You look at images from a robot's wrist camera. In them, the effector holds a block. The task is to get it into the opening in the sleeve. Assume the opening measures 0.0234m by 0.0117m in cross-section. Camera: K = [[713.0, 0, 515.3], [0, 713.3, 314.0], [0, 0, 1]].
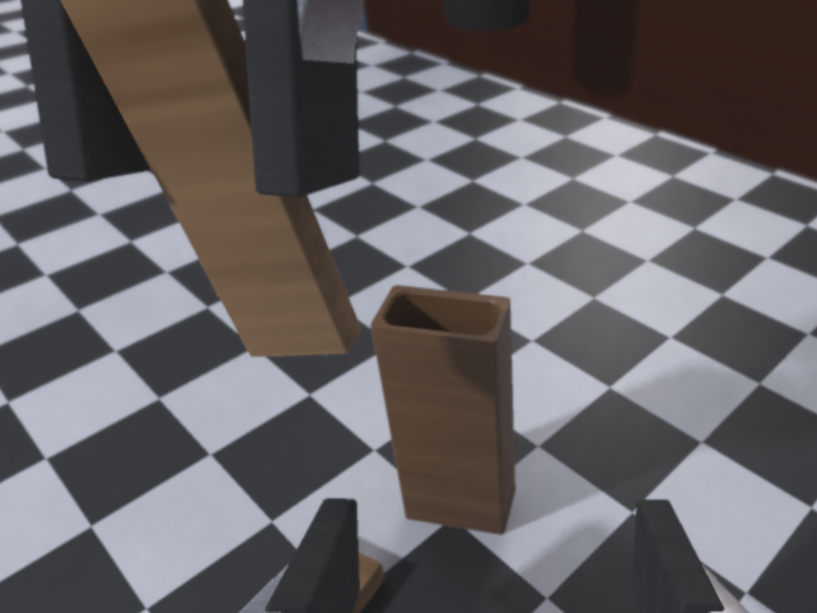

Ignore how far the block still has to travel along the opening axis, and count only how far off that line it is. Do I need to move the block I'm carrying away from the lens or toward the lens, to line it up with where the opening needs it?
I need to move it away from the lens.
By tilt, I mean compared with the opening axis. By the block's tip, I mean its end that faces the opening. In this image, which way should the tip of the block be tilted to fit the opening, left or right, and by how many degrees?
Left, 9.5 degrees
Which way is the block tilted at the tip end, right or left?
Right
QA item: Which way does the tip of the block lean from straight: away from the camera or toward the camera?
The tip leans 4.9° toward the camera.
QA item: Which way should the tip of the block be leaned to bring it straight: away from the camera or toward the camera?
The tip should be leaned 4.9° away from the camera.
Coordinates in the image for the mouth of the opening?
(441, 311)
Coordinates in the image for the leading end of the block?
(306, 342)
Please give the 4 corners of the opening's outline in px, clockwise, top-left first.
(398, 290), (501, 301), (489, 335), (380, 322)
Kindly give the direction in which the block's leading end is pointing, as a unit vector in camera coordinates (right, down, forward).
[0.20, 0.80, 0.57]
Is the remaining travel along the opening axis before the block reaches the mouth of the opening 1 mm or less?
No
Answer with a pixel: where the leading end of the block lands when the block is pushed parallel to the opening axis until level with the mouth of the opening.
(322, 407)
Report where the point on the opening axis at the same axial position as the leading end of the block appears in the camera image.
(435, 250)
